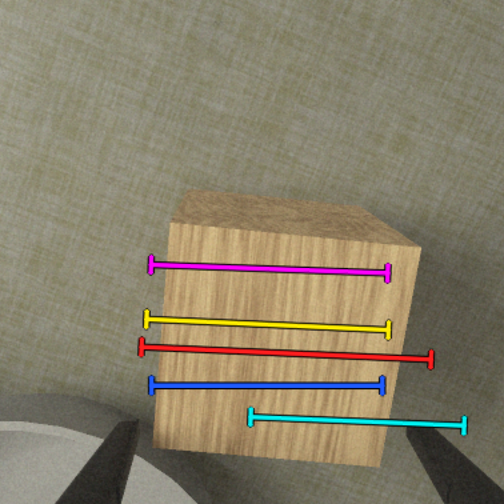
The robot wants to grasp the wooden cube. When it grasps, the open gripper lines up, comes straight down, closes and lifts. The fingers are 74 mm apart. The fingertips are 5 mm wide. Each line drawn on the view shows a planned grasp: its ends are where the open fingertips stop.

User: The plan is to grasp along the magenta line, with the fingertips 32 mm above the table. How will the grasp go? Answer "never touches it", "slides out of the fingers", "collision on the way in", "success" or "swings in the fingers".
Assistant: success
